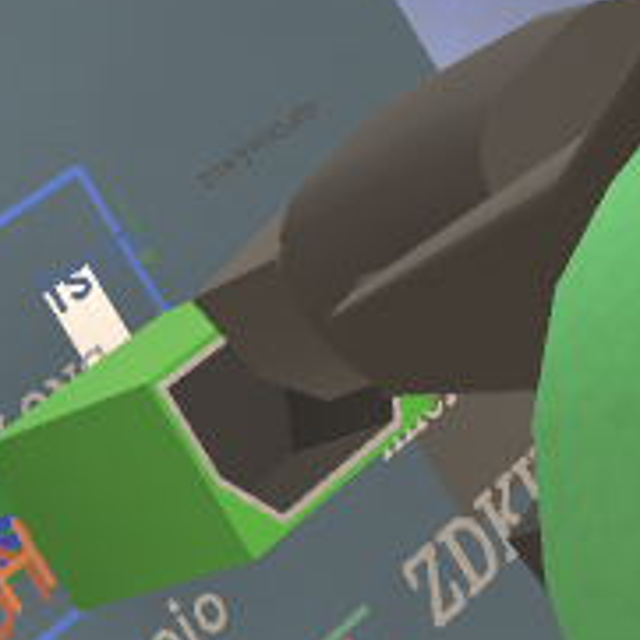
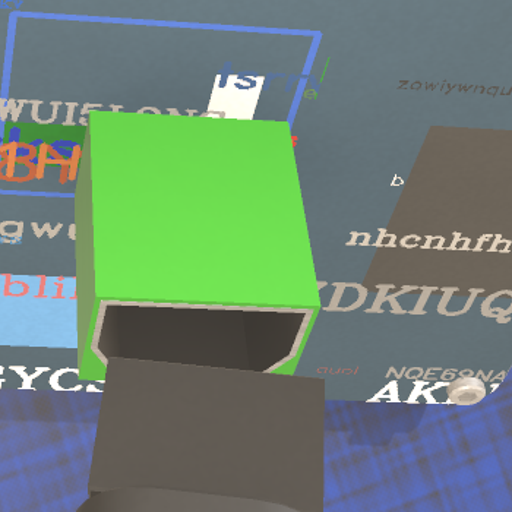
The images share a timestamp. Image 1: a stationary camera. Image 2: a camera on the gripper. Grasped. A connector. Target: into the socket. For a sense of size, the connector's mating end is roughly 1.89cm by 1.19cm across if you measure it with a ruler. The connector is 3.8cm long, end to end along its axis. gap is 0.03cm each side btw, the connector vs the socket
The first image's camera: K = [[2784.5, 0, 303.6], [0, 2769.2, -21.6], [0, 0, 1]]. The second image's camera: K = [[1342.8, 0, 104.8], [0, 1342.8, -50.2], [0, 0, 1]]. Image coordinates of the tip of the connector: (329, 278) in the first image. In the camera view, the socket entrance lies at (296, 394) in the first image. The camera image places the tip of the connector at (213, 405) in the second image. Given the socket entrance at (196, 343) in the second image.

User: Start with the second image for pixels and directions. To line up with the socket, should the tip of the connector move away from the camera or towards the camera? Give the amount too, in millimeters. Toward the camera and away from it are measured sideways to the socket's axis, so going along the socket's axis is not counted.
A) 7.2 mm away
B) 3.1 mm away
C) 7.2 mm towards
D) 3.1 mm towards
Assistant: A
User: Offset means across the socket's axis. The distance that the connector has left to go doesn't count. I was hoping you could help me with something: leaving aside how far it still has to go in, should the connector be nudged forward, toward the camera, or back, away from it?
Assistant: back
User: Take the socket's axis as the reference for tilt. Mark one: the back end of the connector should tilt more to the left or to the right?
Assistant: right
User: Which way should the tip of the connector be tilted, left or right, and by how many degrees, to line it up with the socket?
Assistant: Left, 9 degrees
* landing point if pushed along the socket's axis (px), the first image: (240, 314)
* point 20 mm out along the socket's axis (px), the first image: (468, 331)
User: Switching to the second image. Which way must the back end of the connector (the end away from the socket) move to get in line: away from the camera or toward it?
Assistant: Away from the camera
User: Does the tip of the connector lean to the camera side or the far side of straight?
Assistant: It leans to the far side, by 6°.
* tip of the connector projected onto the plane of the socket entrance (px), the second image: (203, 302)
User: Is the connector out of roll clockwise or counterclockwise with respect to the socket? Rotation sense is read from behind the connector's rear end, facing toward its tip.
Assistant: counterclockwise
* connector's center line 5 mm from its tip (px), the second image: (209, 455)
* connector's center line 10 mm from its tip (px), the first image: (395, 247)
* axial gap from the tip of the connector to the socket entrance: 10.8 mm
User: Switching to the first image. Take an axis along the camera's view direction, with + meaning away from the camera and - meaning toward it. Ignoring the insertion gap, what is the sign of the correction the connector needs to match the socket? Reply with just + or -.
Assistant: +
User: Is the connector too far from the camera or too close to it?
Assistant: Too close to the camera, by 2.2 mm.
